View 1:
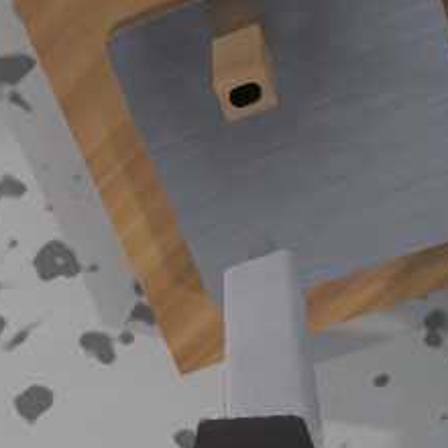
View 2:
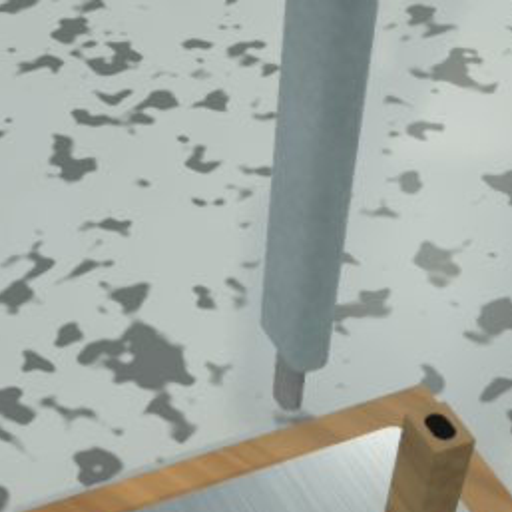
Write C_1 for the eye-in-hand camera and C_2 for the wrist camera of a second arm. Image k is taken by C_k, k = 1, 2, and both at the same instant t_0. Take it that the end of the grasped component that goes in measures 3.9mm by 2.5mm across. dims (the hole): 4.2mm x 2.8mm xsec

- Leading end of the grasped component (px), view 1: (259, 246)
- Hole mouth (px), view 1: (245, 95)
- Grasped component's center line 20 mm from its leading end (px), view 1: (265, 316)
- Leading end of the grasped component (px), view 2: (286, 399)
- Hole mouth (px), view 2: (440, 426)
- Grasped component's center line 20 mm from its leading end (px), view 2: (304, 243)
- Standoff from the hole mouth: 6.8 mm
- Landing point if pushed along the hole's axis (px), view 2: (282, 444)
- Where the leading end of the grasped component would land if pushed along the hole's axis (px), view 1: (257, 224)
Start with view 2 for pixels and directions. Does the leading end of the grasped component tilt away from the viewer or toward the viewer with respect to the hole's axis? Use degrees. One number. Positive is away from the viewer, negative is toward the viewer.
0
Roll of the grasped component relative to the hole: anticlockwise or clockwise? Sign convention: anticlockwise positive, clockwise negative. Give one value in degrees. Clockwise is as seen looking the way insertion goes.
0
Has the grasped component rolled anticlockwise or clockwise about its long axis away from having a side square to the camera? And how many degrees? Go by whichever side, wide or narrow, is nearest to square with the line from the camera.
30 degrees anticlockwise
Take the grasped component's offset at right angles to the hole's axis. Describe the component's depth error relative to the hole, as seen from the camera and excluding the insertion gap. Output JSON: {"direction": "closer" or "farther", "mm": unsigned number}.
{"direction": "closer", "mm": 6.3}
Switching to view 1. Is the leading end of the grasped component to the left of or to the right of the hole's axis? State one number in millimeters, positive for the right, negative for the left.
0.2
